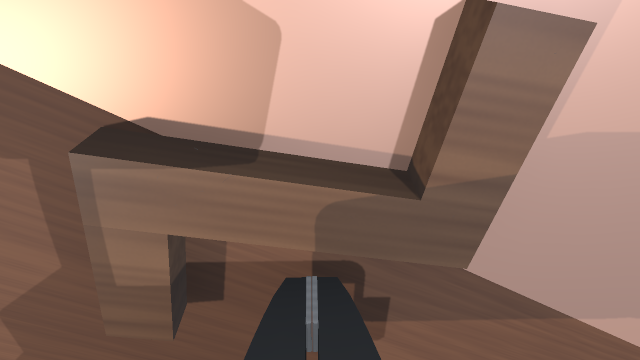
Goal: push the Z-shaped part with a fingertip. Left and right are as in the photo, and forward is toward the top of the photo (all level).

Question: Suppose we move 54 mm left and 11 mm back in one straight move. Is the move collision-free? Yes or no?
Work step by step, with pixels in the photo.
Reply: Path of the gripper's tip: [311, 290] to [140, 319]
Height above the table: 7 mm to 7 mm
After 31 mm, a finger hits the Z-shaped part at [170, 310].
Answer: No
